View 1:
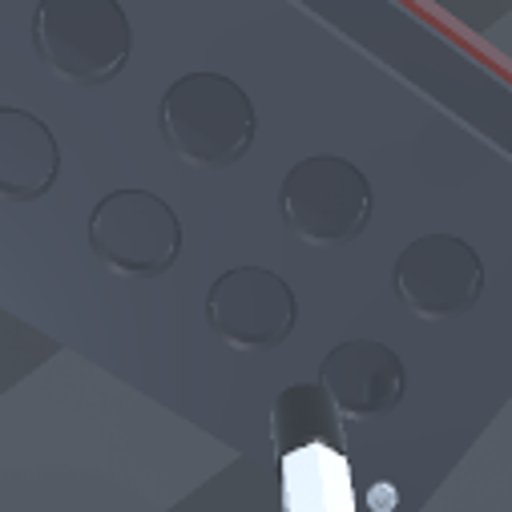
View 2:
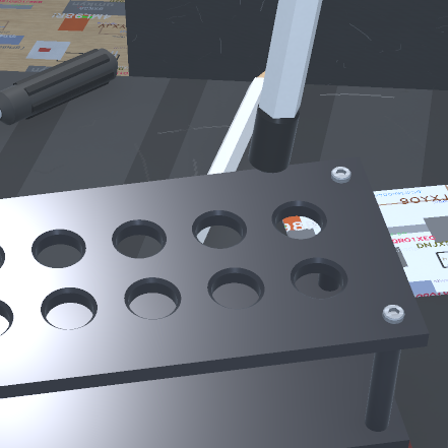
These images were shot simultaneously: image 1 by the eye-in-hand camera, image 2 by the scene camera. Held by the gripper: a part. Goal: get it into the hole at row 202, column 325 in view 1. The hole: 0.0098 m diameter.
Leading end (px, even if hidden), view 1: [304, 410]
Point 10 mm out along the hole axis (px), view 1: [324, 231]
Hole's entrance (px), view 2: [219, 229]
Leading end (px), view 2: [268, 163]
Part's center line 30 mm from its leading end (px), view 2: [293, 35]
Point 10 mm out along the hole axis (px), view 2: [220, 194]
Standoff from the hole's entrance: 29.1 mm
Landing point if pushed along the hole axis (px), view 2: [261, 268]
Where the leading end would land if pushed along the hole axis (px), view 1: [311, 308]
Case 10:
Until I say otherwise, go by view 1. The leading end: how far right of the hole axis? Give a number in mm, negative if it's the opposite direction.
-1.1
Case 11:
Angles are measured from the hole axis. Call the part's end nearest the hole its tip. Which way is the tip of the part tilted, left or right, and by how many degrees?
Left, 6 degrees
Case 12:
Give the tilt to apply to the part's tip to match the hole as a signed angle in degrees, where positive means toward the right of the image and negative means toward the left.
+6°
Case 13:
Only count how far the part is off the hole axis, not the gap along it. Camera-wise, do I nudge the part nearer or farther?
nearer
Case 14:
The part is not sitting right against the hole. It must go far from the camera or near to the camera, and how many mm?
Near to the camera, by 13.8 mm.
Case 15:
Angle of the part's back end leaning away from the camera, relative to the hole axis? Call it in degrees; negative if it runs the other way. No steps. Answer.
2
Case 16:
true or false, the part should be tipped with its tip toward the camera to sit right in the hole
false
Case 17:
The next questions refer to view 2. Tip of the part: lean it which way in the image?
Right
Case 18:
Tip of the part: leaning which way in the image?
Left
